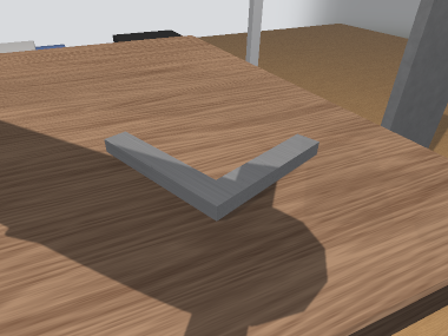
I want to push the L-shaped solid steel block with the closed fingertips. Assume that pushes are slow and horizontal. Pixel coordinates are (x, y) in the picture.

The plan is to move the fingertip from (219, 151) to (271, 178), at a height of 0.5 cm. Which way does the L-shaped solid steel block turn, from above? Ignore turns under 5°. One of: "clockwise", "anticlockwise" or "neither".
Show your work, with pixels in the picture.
In the picture, it goes mostly right.
The center of mass is at (211, 167).
The push's line passes above the center of mass.
Pushing right, above the center of mass, turns it clockwise.
Answer: clockwise
